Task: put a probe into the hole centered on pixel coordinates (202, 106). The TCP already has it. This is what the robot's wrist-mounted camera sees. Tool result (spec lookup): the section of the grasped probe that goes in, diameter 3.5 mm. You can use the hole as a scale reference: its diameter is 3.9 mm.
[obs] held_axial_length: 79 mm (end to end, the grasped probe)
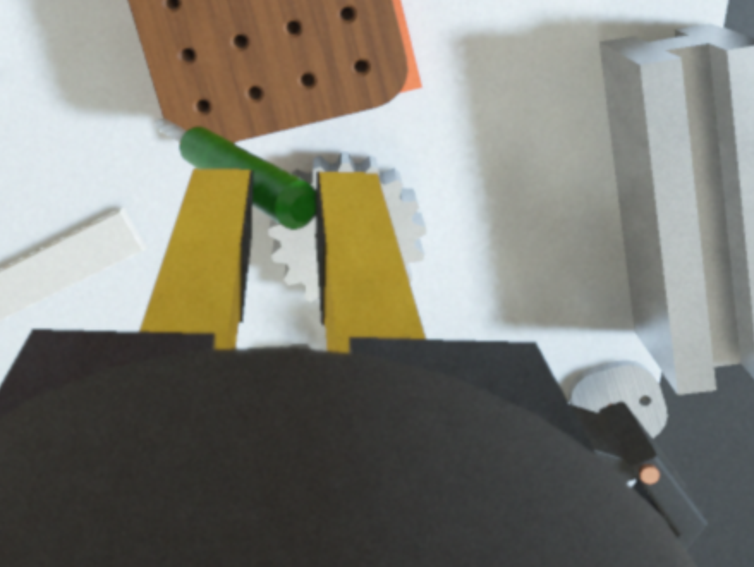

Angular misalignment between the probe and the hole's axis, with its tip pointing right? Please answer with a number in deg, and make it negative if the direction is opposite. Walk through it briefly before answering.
Tip at (155, 120)
50 mm back along its center line: (235, 168)
If it were straight, that would be at (106, 189)
The difference has a component of 123.0 px right
At about 4.81 px/mm, that's 123.0 / 4.81 = 25.6 mm
Its rear end leans asin(25.6 / 50) = 31° that way, so its tip points left
Answer: -31
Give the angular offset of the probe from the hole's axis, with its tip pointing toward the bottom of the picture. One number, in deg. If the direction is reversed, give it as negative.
3
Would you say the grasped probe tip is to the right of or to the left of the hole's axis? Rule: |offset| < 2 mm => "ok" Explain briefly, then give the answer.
Tip at (155, 120), hole at (202, 106)
Gap along the axis ≈ 10.1 mm
Pushed straight in, it lands at (163, 110)
Its miss has a component of 39.5 px left
Scale that way ≈ 3.61 px/mm
Offset = 39.5 / 3.61 = 10.9 mm
Answer: left
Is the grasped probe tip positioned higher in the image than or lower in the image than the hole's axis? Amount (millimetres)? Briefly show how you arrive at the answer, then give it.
Tip at (155, 120), hole at (202, 106)
Gap along the axis ≈ 10.1 mm
Pushed straight in, it lands at (163, 110)
Its miss has a component of 4.5 px toward the bottom of the picture
Scale that way ≈ 3.52 px/mm
Offset = 4.5 / 3.52 = 1.3 mm
Answer: lower, 1.3 mm
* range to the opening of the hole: 22.5 cm
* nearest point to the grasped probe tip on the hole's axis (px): (196, 116)
